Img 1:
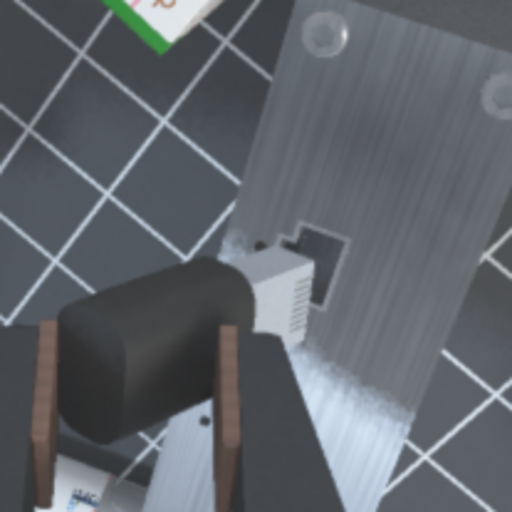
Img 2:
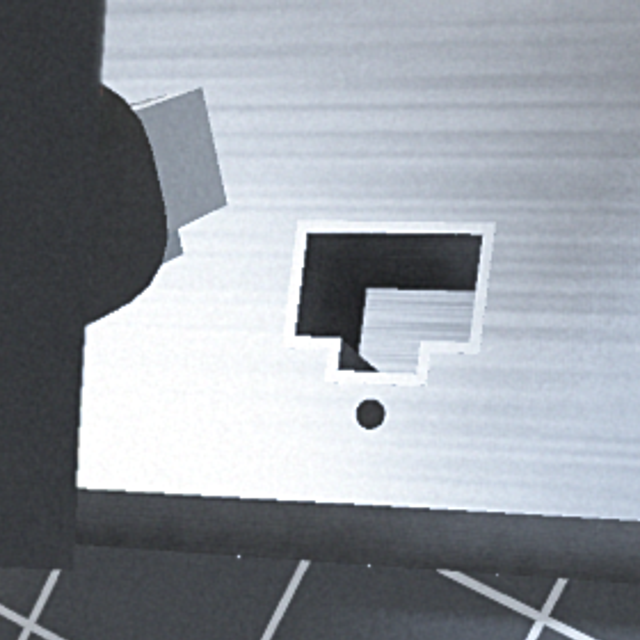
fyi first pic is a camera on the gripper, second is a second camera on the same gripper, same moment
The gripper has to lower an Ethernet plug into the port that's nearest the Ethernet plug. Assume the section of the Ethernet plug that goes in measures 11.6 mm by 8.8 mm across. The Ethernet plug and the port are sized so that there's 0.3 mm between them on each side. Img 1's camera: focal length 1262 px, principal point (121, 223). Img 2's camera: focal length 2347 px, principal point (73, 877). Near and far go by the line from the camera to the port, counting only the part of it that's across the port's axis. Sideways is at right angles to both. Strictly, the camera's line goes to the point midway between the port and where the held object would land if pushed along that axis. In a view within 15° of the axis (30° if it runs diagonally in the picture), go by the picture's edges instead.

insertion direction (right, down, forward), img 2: [0.39, 0.03, 0.92]
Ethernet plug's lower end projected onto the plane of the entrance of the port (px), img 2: (264, 282)
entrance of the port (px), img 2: (387, 286)
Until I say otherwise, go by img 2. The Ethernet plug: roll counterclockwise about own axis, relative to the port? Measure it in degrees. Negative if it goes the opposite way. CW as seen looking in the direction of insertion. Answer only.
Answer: 12
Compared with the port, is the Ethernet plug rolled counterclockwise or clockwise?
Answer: counterclockwise
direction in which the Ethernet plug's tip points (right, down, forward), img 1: [0.70, -0.21, 0.68]
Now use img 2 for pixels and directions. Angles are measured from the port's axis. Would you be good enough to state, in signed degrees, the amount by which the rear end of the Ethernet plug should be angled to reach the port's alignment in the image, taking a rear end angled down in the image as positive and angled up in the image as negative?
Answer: -25°
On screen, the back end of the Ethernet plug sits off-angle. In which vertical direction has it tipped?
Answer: Down
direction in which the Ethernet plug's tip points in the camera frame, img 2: [0.39, -0.40, 0.83]
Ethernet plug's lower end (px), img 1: (290, 292)
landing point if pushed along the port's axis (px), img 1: (328, 219)
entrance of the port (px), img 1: (311, 266)
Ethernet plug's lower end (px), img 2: (125, 166)
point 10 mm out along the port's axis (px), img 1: (297, 294)
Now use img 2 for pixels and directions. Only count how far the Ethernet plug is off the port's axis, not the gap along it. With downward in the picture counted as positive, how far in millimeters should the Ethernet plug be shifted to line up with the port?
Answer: +1.2 mm
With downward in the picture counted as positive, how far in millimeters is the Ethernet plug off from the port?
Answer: -1.2 mm
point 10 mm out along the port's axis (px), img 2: (344, 245)
